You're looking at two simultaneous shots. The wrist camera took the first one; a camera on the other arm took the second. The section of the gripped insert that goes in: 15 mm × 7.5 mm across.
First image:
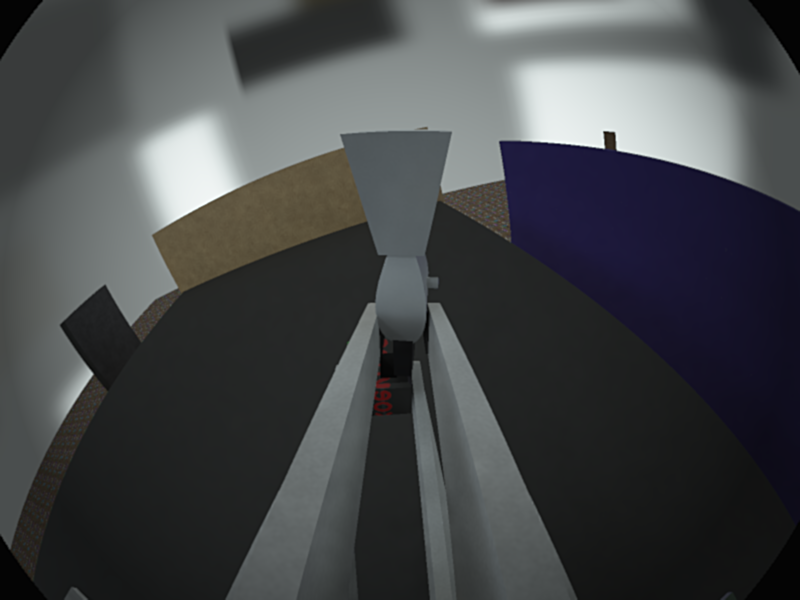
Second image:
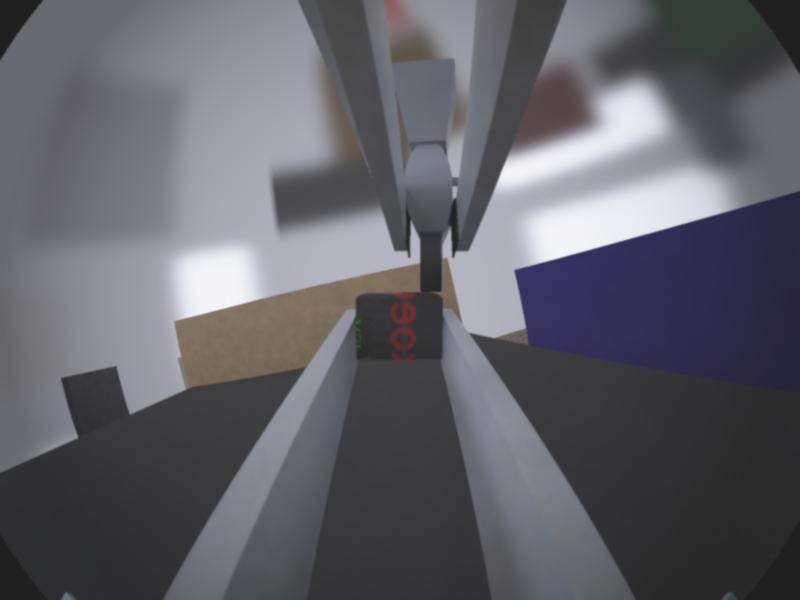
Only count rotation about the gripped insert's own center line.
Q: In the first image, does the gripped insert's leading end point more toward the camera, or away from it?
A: Away
